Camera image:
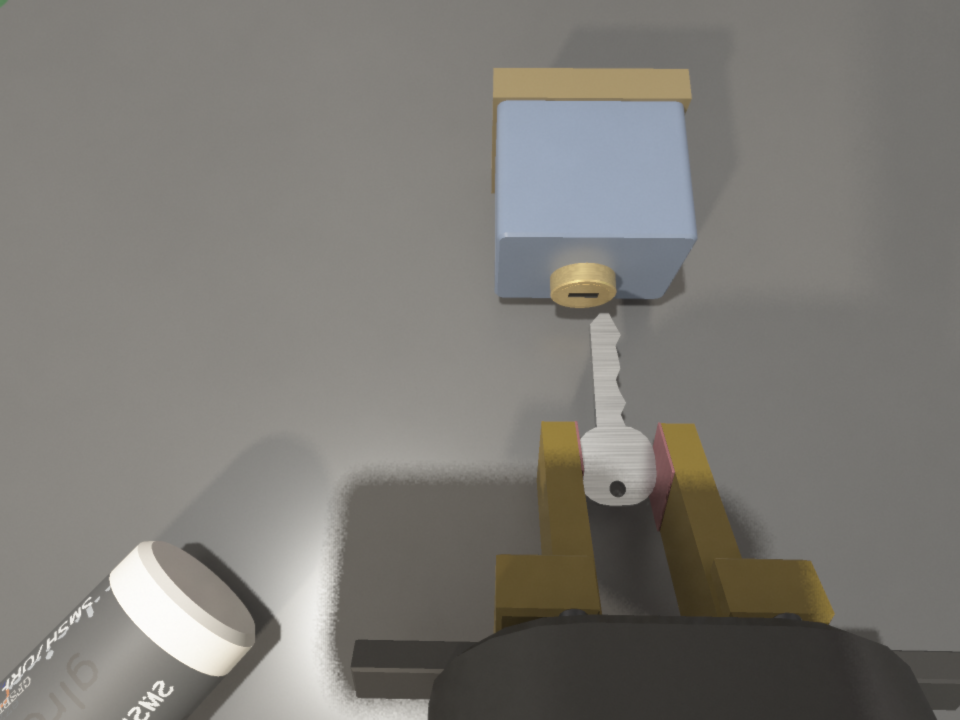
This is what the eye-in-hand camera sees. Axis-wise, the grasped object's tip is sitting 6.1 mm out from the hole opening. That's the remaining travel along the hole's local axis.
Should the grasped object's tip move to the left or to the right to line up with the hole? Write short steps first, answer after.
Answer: Tip at (603, 315), hole at (583, 295)
Gap along the axis ≈ 6.1 mm
Pushed straight in, it lands at (602, 294)
Its miss has a component of 19.1 px to the right
Scale that way ≈ 3.8 px/mm
Offset = 19.1 / 3.8 = 5.0 mm
So: Left
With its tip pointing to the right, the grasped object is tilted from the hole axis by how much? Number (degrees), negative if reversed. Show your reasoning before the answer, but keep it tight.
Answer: Tip at (603, 315)
30 mm back along its center line: (611, 426)
If it were straight, that would be at (609, 426)
The difference has a component of 2.3 px to the right
At about 4.09 px/mm, that's 2.3 / 4.09 = 0.6 mm
Its back end leans asin(0.6 / 30) = 1° that way, so its tip points to the left
So: -1
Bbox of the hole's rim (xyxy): [567, 292, 599, 297]
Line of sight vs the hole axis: 65 deg
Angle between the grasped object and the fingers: 34 deg
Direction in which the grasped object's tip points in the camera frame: [-0.01, -0.95, 0.33]
